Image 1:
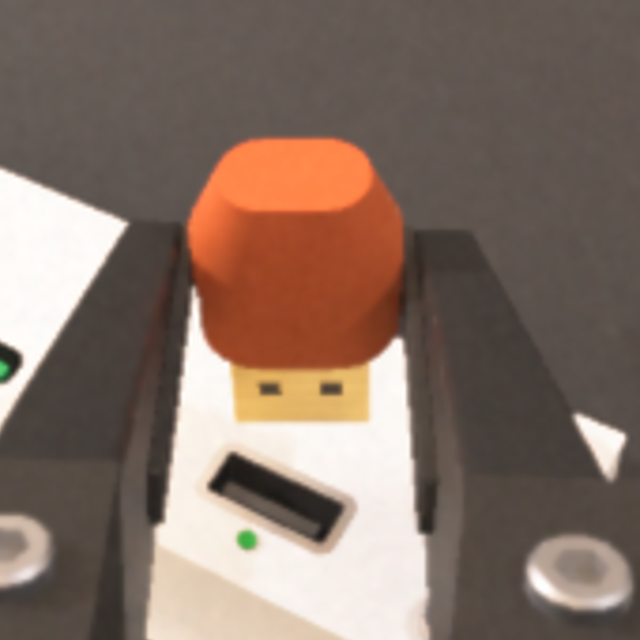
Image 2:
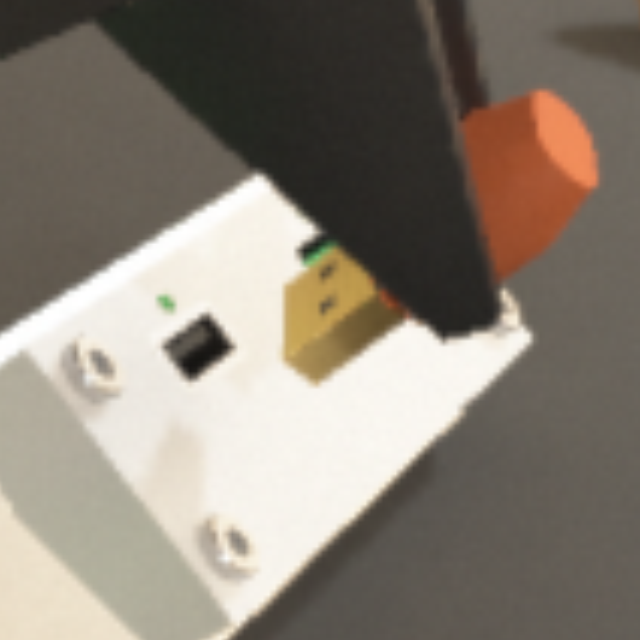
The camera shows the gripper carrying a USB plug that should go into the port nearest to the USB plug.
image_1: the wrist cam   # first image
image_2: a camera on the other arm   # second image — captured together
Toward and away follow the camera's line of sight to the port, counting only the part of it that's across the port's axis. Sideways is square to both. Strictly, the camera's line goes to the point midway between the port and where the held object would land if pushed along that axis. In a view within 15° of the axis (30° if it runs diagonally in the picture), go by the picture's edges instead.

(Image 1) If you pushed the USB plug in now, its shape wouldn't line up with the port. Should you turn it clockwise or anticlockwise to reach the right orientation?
Turn it clockwise.
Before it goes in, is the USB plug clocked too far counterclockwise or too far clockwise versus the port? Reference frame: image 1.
counterclockwise
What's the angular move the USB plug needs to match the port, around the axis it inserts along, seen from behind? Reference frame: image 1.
28 degrees clockwise
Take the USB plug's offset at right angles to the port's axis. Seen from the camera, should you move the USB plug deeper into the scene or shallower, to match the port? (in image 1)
Shallower
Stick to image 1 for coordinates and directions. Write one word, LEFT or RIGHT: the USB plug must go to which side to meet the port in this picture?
LEFT
